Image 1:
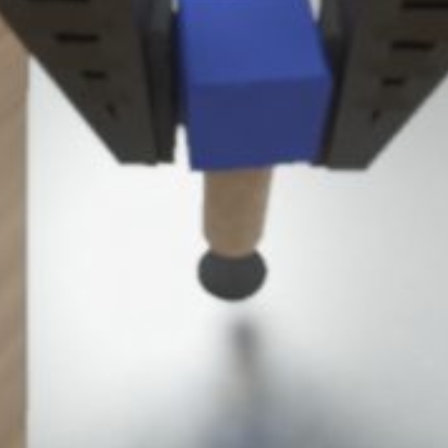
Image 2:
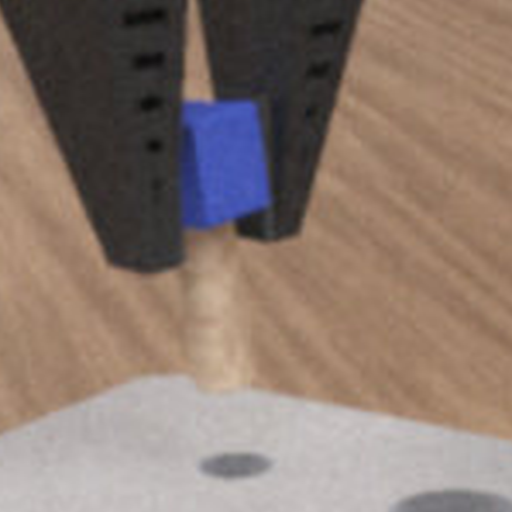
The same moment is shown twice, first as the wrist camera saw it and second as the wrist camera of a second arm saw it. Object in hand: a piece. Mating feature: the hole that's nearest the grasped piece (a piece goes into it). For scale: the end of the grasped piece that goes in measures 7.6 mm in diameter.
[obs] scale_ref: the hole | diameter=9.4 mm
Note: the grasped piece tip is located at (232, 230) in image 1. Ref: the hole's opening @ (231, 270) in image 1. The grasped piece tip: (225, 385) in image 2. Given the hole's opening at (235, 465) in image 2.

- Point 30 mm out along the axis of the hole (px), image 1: (232, 105)
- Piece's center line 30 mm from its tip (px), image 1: (248, 56)
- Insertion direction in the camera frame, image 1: [-0.02, 0.62, 0.79]
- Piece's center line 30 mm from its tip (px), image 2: (188, 137)
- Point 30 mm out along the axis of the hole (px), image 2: (222, 224)
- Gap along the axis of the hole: 10.1 mm
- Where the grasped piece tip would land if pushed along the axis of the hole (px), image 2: (230, 463)
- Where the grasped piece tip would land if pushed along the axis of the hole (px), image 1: (232, 277)

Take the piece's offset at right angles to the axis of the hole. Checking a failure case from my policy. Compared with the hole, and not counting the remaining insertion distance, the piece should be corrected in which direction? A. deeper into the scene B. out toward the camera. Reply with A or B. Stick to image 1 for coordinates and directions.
A

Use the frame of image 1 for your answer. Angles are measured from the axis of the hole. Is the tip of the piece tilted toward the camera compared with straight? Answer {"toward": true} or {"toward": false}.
{"toward": false}

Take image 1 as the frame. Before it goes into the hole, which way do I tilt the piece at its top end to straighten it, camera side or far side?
Far side

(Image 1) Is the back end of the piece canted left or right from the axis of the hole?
Right

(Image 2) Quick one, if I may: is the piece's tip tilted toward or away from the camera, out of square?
Toward

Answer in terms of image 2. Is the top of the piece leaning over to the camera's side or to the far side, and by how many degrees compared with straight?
To the far side, 2 degrees.
